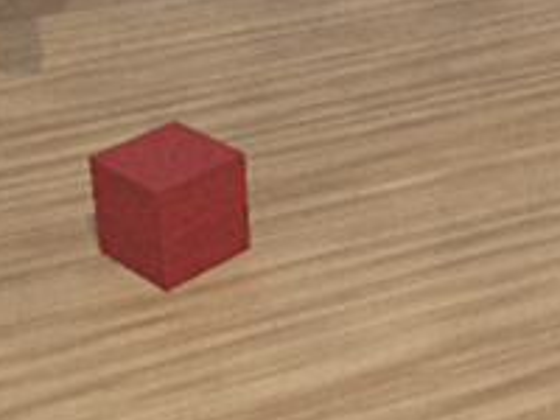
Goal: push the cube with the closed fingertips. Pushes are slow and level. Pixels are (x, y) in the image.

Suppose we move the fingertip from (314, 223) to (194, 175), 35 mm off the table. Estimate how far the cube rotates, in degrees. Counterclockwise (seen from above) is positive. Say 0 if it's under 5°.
0
